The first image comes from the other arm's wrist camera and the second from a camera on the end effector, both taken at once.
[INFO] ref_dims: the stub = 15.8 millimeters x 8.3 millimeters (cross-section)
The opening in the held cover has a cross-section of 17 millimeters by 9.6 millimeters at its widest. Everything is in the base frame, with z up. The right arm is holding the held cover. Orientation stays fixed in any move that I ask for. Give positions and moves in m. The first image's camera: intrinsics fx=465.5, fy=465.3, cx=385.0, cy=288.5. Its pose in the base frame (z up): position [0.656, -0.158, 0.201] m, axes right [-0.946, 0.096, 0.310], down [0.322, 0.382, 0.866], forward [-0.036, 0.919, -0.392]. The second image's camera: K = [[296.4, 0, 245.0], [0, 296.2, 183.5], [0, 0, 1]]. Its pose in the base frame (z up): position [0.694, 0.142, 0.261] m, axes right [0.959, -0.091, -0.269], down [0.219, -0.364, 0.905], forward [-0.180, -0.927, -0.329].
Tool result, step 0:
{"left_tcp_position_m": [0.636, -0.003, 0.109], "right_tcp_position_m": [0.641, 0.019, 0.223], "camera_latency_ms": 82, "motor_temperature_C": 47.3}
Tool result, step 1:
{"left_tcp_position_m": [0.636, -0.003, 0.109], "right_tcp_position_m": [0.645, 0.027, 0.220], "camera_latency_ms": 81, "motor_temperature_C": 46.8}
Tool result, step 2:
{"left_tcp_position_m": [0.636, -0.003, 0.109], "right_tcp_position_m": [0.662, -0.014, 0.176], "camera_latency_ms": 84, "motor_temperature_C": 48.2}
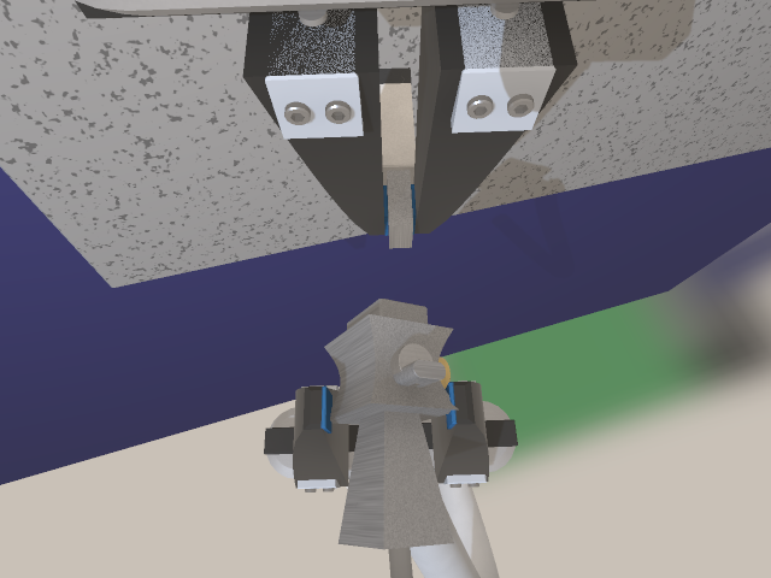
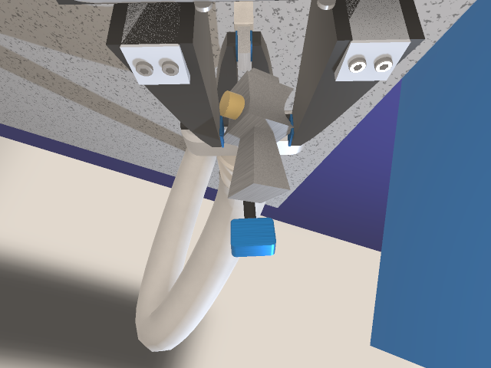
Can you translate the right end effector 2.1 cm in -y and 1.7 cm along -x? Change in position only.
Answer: [-0.017, -0.021, 0.000]
